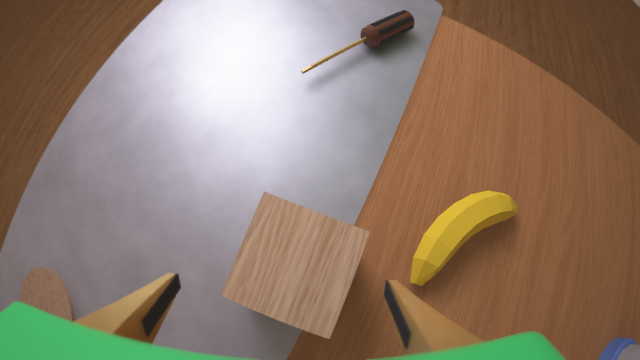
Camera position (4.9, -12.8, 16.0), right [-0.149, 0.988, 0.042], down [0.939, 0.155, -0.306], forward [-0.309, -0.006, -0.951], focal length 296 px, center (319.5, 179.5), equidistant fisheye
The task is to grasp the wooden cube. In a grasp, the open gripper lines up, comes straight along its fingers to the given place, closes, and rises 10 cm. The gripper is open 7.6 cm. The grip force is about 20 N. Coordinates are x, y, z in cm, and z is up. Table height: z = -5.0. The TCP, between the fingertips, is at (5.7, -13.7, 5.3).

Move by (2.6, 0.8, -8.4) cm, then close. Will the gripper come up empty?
Yes

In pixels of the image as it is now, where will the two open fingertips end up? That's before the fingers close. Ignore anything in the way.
(239, 319) and (358, 321)
